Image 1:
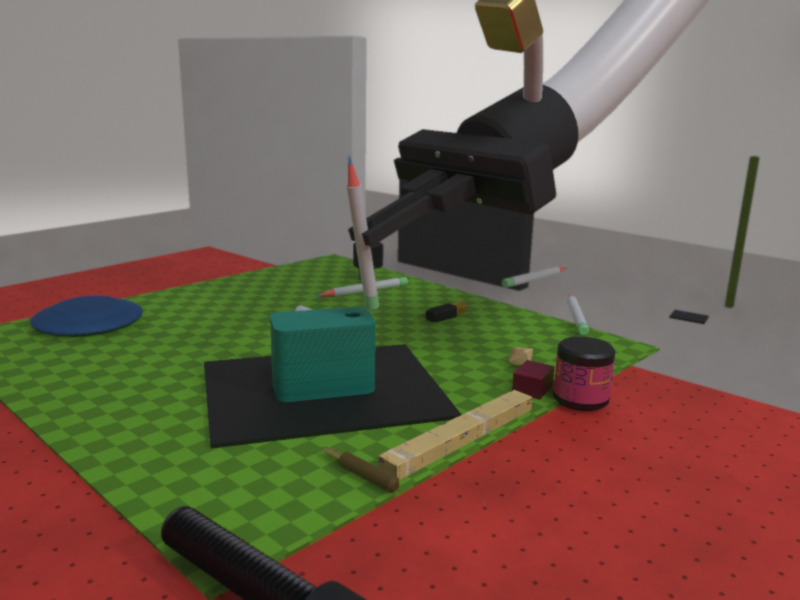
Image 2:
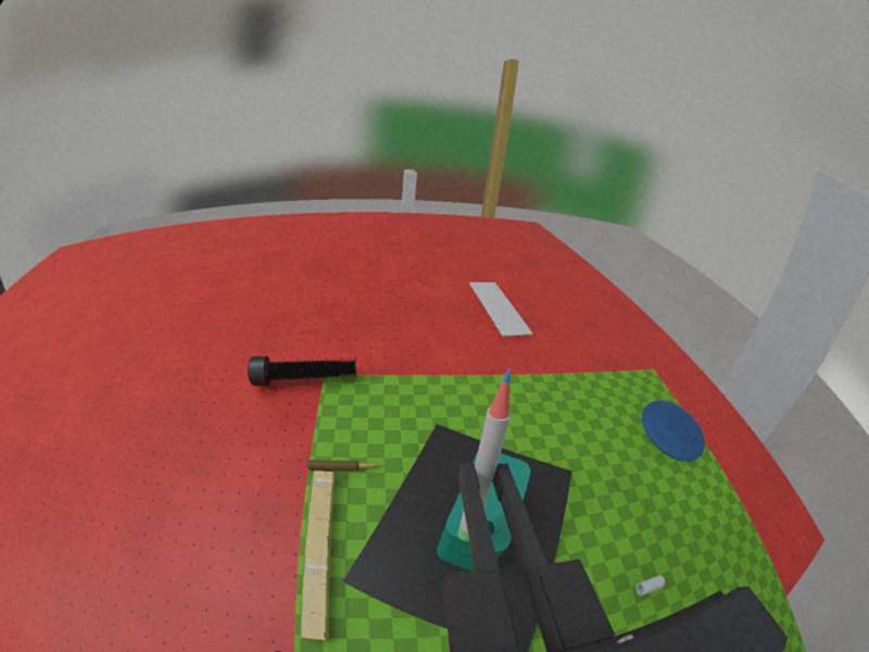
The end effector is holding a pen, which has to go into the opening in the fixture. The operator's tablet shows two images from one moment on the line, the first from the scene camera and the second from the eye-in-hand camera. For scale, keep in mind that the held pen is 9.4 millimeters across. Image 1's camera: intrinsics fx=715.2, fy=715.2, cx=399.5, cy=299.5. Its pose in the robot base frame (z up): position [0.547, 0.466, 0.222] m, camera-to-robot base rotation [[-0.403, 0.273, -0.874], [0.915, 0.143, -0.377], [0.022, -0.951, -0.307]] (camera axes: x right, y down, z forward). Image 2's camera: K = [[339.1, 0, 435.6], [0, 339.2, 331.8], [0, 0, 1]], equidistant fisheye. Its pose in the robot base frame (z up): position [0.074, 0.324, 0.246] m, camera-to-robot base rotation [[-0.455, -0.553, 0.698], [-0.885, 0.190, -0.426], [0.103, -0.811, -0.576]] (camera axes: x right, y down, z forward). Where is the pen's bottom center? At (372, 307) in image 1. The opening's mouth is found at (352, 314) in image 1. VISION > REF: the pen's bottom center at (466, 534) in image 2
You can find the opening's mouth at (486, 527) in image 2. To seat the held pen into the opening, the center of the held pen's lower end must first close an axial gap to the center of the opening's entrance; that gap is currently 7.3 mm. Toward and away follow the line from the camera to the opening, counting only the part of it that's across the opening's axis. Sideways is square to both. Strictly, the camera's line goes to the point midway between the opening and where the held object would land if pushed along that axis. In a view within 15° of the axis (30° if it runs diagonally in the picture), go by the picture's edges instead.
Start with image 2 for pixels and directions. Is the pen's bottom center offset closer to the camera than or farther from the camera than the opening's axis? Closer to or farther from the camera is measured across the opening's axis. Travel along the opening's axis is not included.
Closer

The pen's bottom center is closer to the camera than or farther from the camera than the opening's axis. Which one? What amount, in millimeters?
Closer, 13 mm

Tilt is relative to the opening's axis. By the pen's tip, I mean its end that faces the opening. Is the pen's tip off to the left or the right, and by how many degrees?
The right, 6.2°

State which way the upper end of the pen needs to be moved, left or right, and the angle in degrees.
Right, 6.2 degrees

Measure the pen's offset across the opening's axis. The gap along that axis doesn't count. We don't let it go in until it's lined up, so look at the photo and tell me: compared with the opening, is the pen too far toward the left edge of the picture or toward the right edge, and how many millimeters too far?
Toward the left edge, 8 mm

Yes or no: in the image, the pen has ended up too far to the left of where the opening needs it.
Yes

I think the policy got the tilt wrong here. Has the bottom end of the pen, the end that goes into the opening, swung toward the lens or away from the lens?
toward
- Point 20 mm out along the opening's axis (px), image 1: (352, 287)
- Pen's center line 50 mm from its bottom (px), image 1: (362, 241)
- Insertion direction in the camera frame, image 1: [-0.02, 0.95, 0.31]
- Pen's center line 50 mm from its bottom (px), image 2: (482, 478)
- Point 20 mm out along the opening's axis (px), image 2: (494, 514)
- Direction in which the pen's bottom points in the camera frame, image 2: [-0.09, 0.91, 0.41]
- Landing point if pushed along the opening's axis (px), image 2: (463, 539)
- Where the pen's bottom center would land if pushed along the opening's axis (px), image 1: (372, 317)

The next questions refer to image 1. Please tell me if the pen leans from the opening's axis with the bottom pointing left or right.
Right

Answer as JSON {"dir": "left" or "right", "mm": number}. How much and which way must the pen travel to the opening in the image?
{"dir": "left", "mm": 14}
